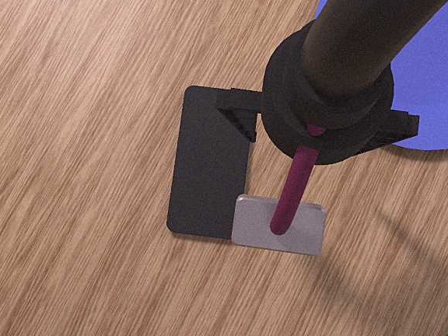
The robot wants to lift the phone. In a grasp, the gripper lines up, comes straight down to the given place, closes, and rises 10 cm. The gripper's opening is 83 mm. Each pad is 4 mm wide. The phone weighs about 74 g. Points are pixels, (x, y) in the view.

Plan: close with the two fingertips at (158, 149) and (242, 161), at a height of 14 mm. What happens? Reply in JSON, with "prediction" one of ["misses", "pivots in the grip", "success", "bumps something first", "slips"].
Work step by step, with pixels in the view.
Way in: clear.
Between the pads: nothing. They close 5 mm short of it.
Answer: {"prediction": "misses"}
